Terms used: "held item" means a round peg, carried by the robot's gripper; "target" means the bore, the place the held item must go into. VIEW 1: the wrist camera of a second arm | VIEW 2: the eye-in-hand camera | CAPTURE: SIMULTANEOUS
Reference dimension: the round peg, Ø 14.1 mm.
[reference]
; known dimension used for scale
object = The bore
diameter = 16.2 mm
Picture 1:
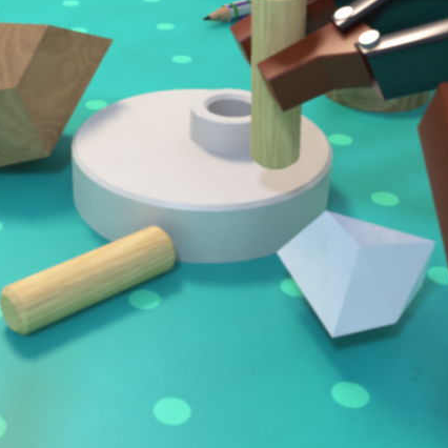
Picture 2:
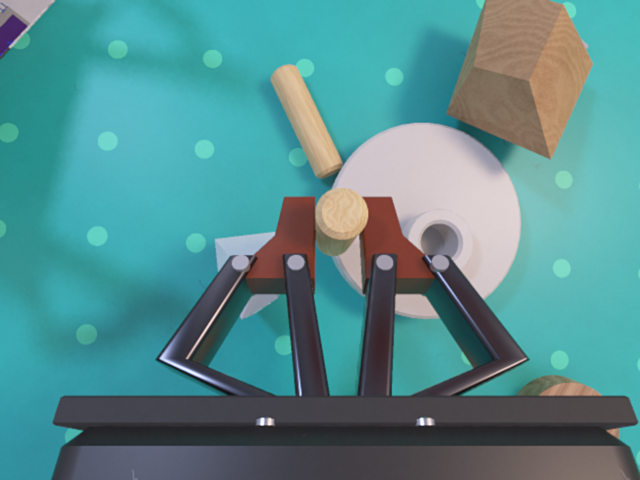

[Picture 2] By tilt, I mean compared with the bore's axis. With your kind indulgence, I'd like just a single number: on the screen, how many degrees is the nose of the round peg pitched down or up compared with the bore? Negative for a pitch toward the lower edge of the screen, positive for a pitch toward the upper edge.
-4°

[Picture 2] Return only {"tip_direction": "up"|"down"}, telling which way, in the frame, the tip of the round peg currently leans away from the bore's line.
{"tip_direction": "down"}

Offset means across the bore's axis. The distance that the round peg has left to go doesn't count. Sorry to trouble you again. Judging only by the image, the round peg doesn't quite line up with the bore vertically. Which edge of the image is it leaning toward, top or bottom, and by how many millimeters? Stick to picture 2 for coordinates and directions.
Top, 1 mm

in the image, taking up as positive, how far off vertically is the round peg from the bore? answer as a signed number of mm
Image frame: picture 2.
+1 mm

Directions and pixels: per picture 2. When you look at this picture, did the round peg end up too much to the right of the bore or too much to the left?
left

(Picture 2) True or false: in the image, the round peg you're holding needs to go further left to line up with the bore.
False

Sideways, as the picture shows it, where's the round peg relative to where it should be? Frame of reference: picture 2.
Too far left

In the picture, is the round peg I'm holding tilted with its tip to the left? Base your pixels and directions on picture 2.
No

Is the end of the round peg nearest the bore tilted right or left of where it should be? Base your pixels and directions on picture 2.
right
